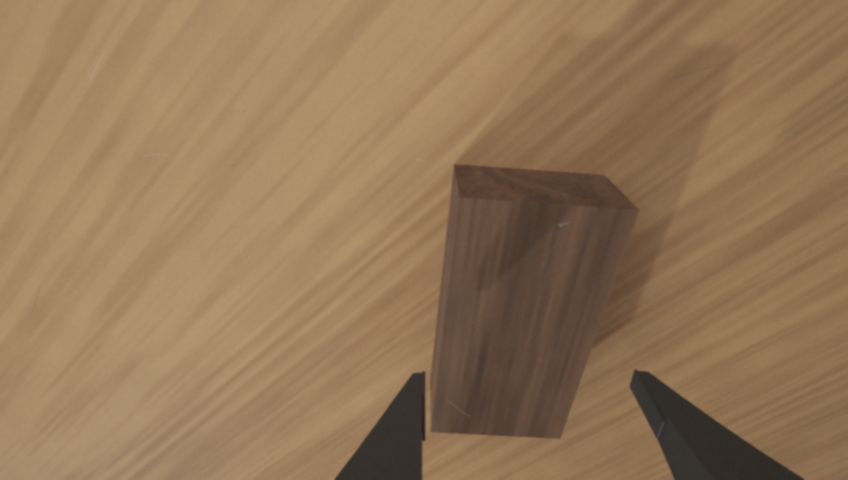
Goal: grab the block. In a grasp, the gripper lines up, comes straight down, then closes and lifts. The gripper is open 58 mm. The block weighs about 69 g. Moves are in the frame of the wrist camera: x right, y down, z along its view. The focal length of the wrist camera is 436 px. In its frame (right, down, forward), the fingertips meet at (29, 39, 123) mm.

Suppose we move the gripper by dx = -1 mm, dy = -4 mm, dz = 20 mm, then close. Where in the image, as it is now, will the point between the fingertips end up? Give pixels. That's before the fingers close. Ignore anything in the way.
(510, 345)

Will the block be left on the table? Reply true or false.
false
